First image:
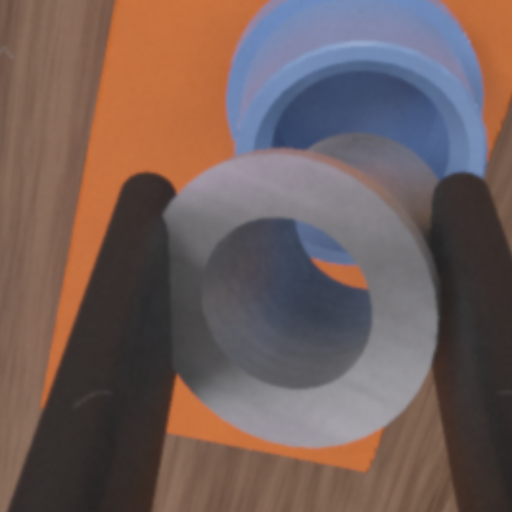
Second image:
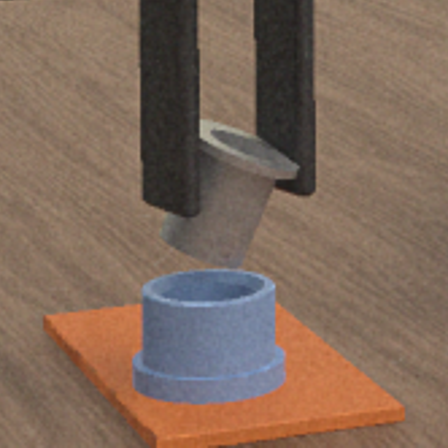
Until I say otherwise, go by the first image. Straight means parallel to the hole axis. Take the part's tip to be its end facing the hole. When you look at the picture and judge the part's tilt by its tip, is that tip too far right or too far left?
The tip is too far right.
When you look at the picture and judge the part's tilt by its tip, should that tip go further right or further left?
The tip should go further left.
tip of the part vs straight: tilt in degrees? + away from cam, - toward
+15.3°
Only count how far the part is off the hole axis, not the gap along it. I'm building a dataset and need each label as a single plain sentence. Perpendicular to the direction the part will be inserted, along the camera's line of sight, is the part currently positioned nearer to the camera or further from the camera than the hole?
It is positioned further from the camera.
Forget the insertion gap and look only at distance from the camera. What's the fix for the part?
Move it toward the camera.
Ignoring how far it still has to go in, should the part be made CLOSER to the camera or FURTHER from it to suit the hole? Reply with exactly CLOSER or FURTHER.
CLOSER
